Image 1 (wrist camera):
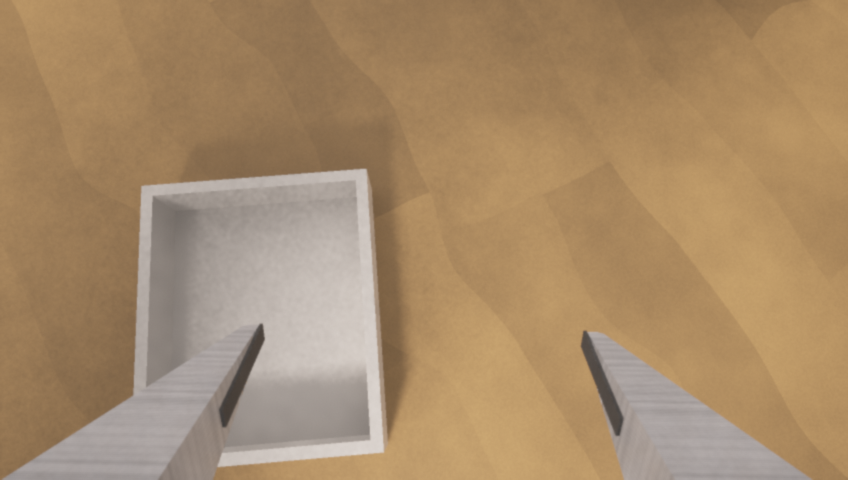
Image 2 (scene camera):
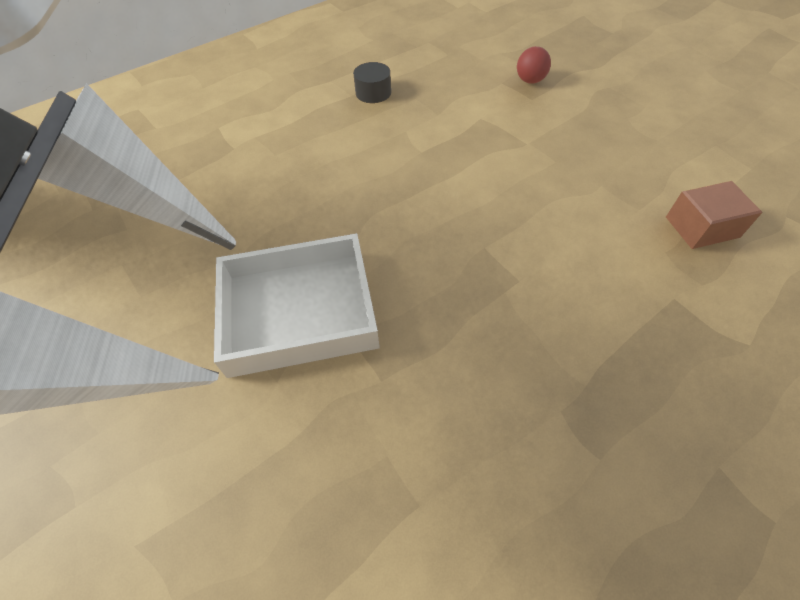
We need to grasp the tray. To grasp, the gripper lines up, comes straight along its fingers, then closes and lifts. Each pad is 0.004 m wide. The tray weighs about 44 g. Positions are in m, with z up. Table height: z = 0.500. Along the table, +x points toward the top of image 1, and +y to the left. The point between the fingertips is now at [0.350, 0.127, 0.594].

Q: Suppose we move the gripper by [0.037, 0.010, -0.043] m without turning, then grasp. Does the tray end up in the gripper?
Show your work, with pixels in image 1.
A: Open fingertips: [278, 215] and [499, 219]
Their height above the table: 0.052 m
Way in: clear.
Between the pads: nothing. They close 0.037 m short of it.
Answer: No.
